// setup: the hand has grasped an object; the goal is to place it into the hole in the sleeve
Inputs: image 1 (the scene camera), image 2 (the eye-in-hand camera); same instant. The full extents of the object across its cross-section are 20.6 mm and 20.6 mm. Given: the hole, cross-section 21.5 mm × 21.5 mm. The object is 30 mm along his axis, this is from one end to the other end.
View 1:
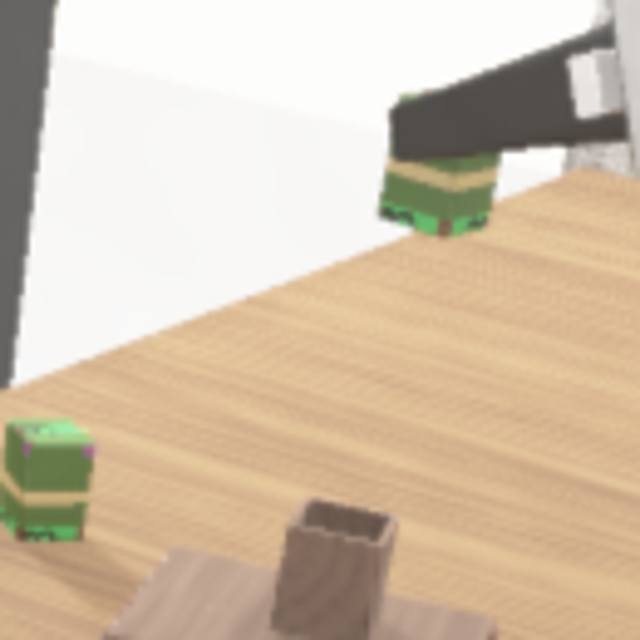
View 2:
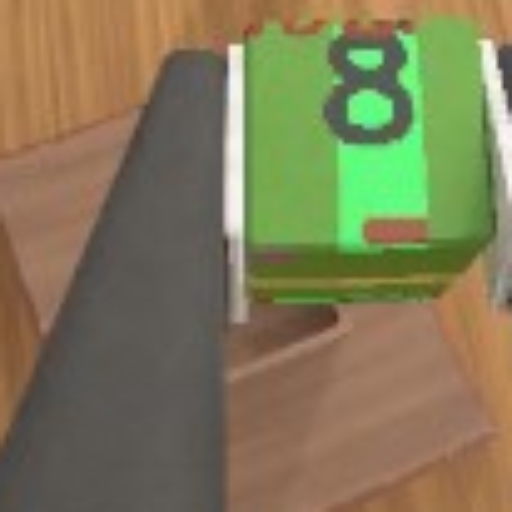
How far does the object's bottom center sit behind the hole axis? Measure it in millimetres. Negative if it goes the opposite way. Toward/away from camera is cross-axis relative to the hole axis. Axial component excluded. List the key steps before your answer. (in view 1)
Bottom at [431, 224], hole at [344, 520]
Gap along the axis ≈ 76.3 mm
Pushed straight in, it lands at [374, 517]
Its miss has a component of 7.6 px away from the viewer
Scale that way ≈ 1.32 px/mm
Offset = 7.6 / 1.32 = 5.8 mm
Answer: 5.8
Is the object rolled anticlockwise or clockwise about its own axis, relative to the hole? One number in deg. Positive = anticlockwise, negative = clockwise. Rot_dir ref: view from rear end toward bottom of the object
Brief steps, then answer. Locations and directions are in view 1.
Across its bottom, its midline runs from [398, 213] to [465, 234]
Matched to the hole, that would run from [392, 216] to [470, 231]
So it's rolled about 23° clockwise
Answer: -23
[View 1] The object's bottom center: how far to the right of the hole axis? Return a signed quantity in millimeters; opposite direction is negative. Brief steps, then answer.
Bottom at [431, 224], hole at [344, 520]
Gap along the axis ≈ 76.3 mm
Pushed straight in, it lands at [374, 517]
Its miss has a component of 29.2 px to the right
Scale that way ≈ 3.91 px/mm
Offset = 29.2 / 3.91 = 7.5 mm
Answer: 7.5
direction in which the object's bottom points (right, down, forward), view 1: [-0.12, 0.87, 0.47]
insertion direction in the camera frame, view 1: [-0.12, 0.88, 0.47]
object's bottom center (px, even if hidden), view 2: [344, 210]
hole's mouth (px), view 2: [257, 292]
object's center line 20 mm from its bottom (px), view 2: [359, 161]
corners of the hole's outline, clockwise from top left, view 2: [174, 260], [289, 213], [342, 323], [223, 373]
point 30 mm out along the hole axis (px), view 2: [259, 260]
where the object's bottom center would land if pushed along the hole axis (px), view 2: [310, 312]
